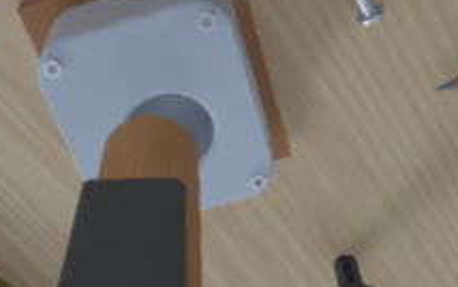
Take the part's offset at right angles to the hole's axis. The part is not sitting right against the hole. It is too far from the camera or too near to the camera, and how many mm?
Too near to the camera, by 4.6 mm.
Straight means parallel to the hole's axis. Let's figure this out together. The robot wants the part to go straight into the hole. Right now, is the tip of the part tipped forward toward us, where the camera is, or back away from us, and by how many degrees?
Back away from us, 5 degrees.
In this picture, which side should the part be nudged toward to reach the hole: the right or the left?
It should be nudged toward the right.
